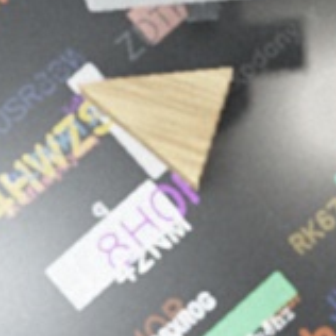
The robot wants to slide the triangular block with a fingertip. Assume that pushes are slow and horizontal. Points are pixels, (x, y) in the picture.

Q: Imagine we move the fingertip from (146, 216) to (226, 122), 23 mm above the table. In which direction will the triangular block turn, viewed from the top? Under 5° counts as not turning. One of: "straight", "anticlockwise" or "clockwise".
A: anticlockwise
